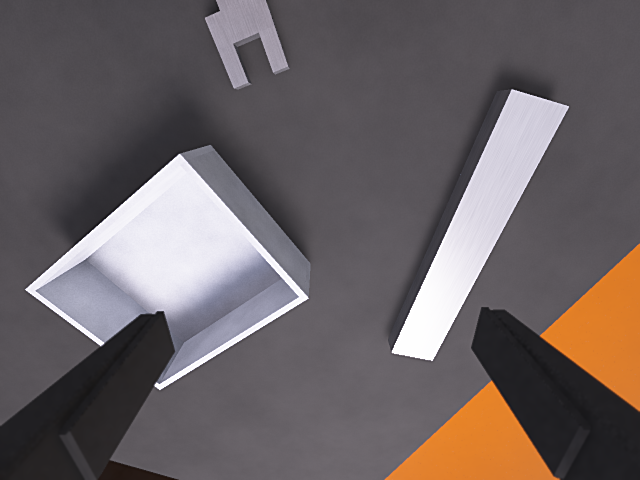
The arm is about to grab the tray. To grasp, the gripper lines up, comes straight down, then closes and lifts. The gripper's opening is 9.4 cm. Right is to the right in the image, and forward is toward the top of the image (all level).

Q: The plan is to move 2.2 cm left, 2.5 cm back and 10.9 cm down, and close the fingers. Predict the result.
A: It's held firmly, and lifts cleanly.

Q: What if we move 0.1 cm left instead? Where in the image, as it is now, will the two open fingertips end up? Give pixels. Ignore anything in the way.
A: (168, 331) and (473, 327)

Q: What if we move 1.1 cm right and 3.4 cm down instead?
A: (235, 276) and (461, 273)

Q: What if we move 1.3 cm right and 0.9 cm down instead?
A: (222, 312) and (501, 309)
